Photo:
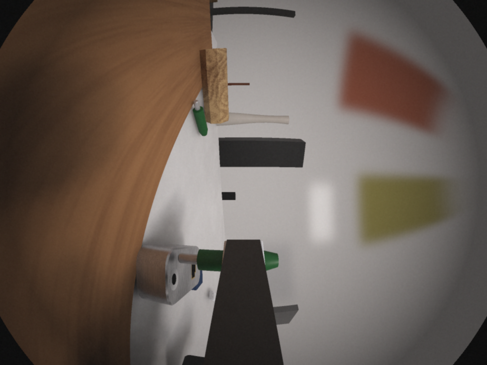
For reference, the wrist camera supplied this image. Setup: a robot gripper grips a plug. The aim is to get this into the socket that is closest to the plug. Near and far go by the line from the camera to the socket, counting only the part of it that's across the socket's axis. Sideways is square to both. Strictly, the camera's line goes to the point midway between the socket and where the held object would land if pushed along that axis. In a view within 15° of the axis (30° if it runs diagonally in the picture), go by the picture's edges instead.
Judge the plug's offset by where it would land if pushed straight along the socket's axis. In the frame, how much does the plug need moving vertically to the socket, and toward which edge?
11.6 mm, toward the bottom edge
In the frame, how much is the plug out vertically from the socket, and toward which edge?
11.6 mm, toward the top edge
